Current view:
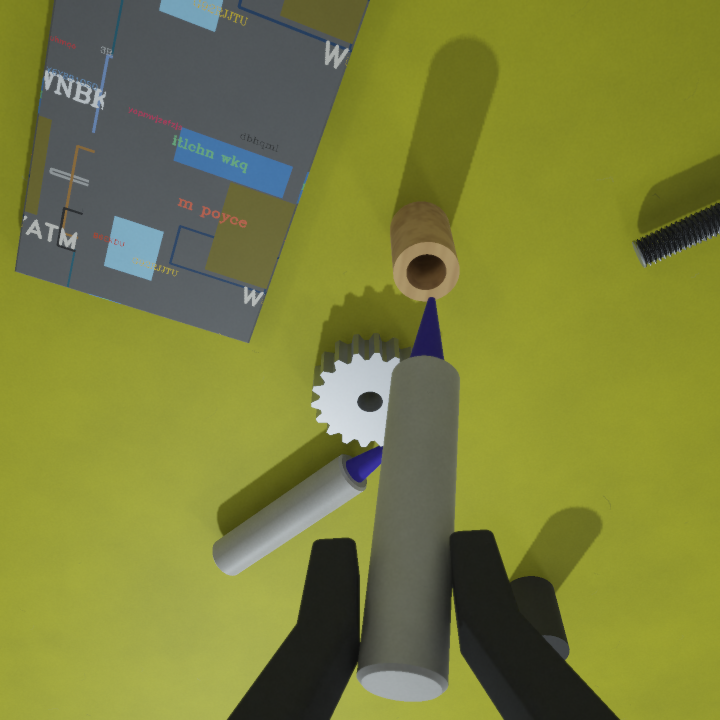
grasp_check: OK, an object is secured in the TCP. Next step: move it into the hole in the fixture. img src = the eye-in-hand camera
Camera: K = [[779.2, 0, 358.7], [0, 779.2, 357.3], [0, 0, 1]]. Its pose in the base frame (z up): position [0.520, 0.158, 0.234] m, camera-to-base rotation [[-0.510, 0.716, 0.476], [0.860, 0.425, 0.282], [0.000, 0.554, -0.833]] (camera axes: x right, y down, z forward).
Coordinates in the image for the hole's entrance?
(426, 272)
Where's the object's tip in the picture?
(431, 299)
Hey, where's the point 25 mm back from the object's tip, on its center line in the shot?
(426, 370)
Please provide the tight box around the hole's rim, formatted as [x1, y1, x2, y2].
[406, 254, 446, 290]
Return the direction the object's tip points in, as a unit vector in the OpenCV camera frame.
[0.12, -0.74, 0.67]
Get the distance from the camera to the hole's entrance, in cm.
23.1 cm
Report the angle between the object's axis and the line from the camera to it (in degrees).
43
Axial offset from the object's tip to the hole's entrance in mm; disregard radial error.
25.5 mm
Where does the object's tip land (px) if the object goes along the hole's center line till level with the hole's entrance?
(424, 256)
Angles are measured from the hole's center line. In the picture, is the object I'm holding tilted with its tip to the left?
No
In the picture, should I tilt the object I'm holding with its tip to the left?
Yes
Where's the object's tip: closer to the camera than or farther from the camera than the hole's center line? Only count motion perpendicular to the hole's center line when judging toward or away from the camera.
closer
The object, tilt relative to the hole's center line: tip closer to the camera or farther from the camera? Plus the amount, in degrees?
13 degrees closer
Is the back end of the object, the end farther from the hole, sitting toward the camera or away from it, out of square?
Away from it
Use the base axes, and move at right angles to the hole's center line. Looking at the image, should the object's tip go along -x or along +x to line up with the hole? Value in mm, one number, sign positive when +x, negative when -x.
4.1
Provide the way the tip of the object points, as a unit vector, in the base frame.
[-0.27, -0.03, -0.96]
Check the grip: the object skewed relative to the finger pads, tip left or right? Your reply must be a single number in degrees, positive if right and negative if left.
8
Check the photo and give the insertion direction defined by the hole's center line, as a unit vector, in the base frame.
[0.00, 0.00, -1.00]
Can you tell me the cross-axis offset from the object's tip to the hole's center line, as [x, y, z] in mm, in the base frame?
[4.1, 3.2, 0.0]
